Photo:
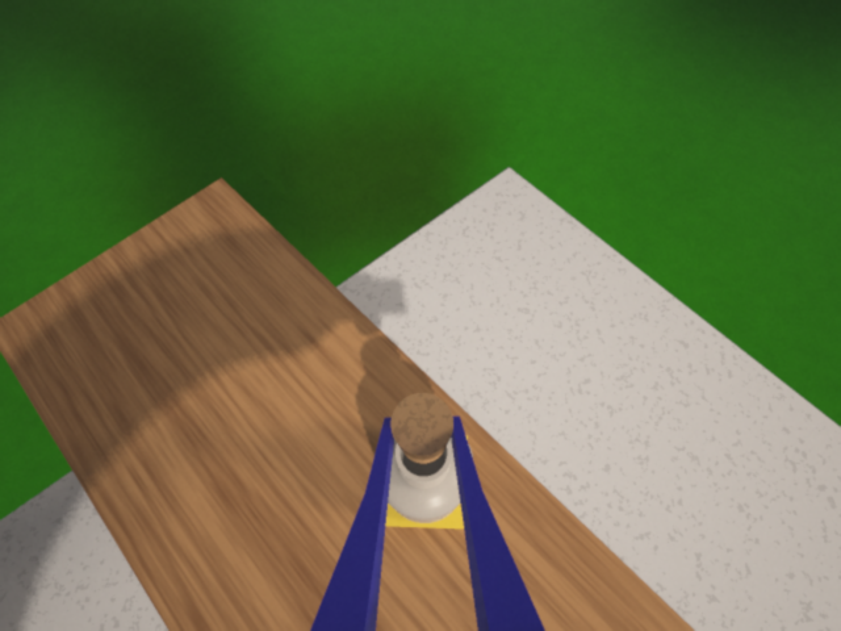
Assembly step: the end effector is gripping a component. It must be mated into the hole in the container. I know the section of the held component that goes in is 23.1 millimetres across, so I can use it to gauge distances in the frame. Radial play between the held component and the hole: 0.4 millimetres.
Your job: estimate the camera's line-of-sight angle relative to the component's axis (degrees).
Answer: 11

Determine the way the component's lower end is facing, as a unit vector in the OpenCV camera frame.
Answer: [0.02, 0.45, 0.89]

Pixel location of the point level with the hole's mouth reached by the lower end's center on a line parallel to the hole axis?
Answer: (423, 450)

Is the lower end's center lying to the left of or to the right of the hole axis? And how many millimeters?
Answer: 0 mm

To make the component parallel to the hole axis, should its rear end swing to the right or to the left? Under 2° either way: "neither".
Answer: neither

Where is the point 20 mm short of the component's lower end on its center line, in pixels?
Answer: (422, 429)

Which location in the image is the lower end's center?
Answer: (423, 438)

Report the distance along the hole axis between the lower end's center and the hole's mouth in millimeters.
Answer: Unclear from nearly end-on: about 13 to 38 mm. A side view would help.

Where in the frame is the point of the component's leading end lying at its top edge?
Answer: (423, 415)

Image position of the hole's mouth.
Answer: (423, 451)

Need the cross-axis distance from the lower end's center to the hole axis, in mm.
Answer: 1

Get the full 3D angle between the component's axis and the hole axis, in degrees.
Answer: 0
